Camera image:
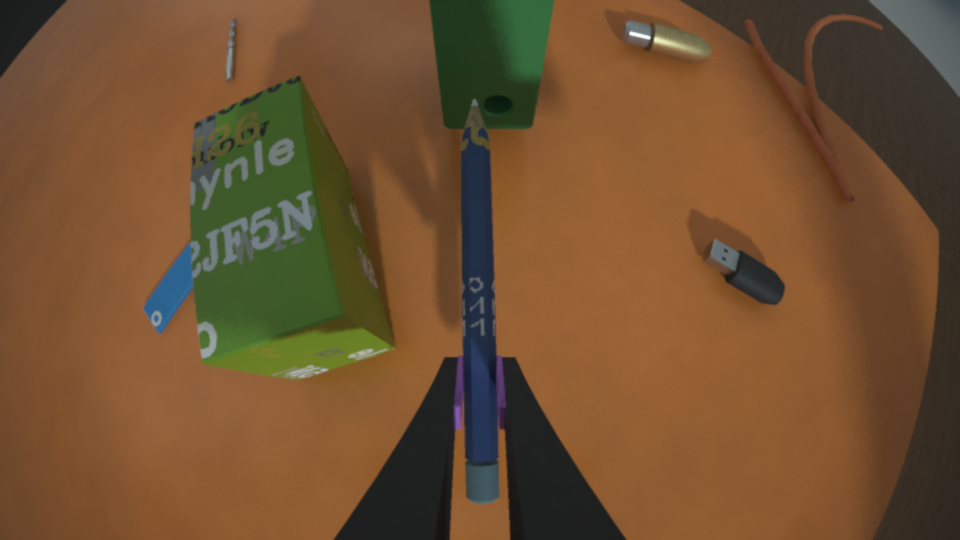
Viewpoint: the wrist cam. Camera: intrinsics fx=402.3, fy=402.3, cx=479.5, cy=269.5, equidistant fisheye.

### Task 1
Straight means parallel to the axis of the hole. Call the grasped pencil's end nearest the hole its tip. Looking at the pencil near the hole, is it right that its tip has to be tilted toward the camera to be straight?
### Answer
No

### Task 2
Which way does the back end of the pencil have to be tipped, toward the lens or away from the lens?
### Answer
Toward the lens

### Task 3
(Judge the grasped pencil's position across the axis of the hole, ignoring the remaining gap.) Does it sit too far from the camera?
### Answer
No.

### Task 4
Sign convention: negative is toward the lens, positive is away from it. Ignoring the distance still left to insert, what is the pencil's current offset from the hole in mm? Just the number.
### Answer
-13.8

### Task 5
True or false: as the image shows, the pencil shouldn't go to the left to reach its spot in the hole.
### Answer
True
